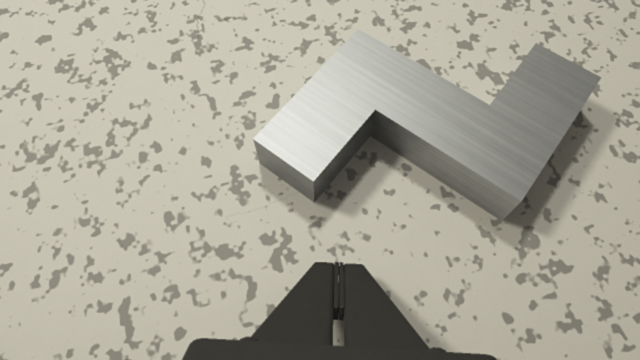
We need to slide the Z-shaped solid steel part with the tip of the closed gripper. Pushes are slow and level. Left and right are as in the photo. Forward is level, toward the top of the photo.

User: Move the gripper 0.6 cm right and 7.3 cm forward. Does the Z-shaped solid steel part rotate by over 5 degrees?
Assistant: Yes.
